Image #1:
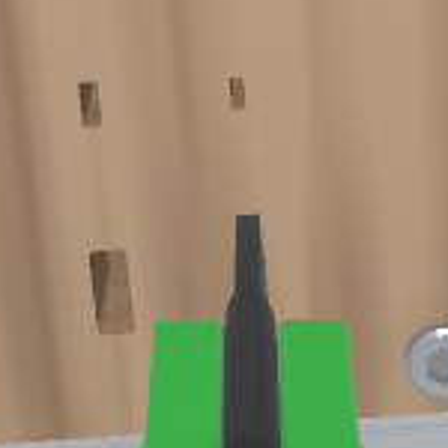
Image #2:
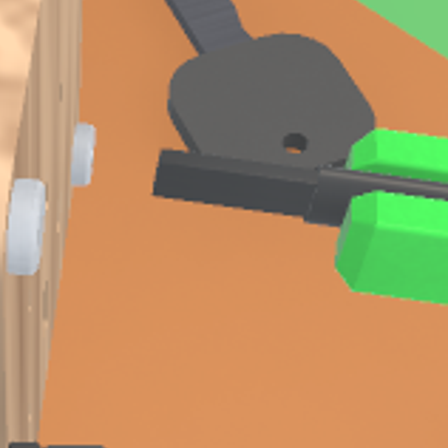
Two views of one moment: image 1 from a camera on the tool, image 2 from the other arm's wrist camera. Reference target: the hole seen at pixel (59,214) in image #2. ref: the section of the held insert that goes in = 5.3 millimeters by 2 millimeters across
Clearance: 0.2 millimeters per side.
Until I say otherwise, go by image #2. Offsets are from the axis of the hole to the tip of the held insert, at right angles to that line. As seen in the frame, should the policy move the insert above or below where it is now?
Below
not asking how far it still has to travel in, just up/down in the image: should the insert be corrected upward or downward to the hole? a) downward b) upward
a
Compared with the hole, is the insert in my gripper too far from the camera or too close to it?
It's too close to the camera.
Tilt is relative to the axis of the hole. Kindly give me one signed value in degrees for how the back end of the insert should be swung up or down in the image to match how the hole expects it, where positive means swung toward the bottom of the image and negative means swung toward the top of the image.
-3°
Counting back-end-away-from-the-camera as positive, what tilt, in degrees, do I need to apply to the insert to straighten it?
-3 degrees
